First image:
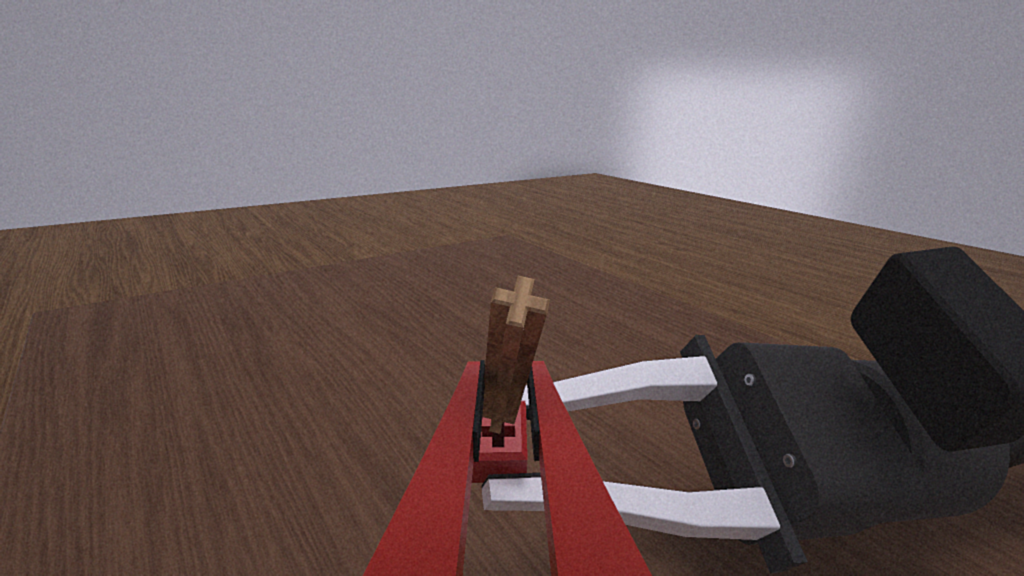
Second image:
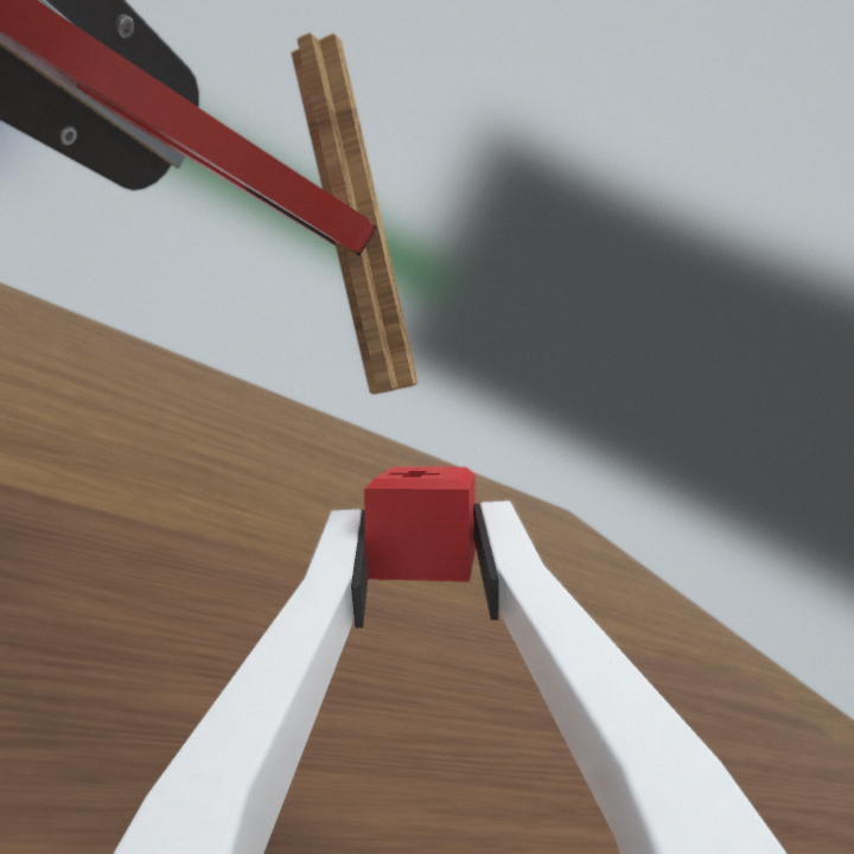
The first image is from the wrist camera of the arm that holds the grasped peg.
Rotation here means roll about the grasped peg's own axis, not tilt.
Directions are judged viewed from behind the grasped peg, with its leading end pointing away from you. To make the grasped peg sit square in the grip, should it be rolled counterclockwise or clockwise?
counterclockwise
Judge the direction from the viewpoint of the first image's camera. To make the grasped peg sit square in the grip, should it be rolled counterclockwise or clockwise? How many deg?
counterclockwise, 13°
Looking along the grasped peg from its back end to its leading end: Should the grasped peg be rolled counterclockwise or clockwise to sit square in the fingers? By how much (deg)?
counterclockwise, 13°
